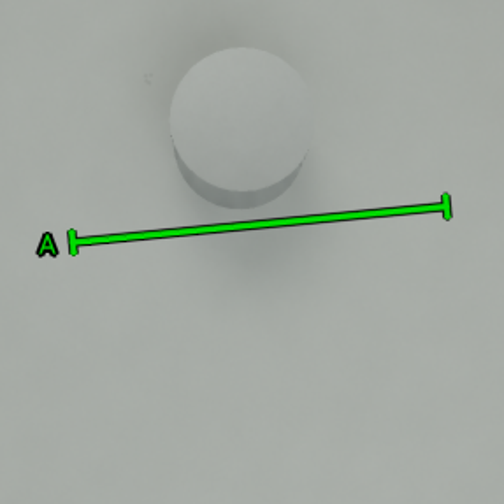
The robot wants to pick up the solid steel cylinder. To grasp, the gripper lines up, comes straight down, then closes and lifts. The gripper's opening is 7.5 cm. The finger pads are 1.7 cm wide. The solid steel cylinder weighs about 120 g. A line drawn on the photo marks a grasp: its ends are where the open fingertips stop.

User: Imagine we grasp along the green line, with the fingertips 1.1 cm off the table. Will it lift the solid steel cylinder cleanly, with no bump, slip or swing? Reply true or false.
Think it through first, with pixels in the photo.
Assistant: Open fingertips: [72, 242] and [446, 206]
Way in: clear.
The fingers overlap it by 1.4 cm from their tips.
They only catch its edge, so the first finger pushes it aside.
Answer: false
